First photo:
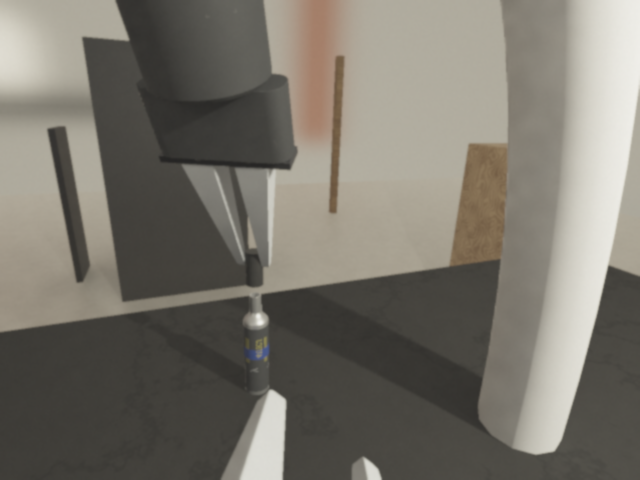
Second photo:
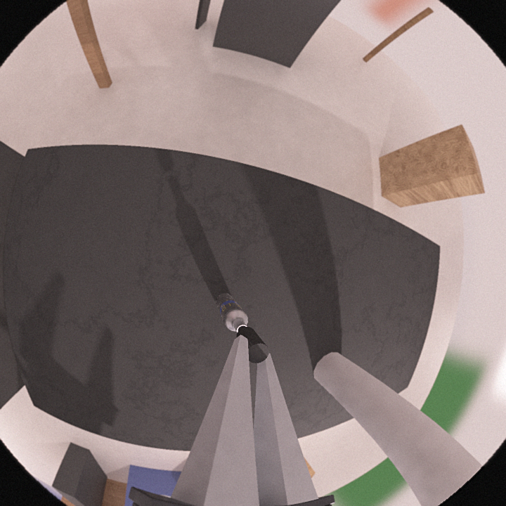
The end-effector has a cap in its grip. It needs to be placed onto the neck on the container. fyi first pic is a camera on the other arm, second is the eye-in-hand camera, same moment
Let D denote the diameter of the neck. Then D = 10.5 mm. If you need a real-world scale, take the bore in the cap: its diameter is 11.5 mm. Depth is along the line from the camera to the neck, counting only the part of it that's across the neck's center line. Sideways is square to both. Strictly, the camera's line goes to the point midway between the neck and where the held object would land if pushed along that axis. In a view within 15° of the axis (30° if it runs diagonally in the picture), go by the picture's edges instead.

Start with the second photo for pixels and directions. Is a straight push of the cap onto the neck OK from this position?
Yes. It's lined up and straight, so guide it straight on.
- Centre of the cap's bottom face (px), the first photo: (254, 283)
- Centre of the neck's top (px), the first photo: (255, 294)
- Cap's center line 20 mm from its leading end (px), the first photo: (254, 263)
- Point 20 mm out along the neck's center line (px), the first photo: (254, 274)
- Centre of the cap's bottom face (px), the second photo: (245, 335)
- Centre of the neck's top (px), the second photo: (242, 330)
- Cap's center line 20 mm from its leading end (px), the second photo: (253, 346)
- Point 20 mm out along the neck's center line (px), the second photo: (248, 340)
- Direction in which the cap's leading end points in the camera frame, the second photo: [-0.29, -0.01, 0.96]
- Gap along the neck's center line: 10.7 mm
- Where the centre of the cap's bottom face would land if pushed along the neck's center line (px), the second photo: (242, 330)
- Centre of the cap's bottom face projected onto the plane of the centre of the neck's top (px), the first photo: (255, 294)
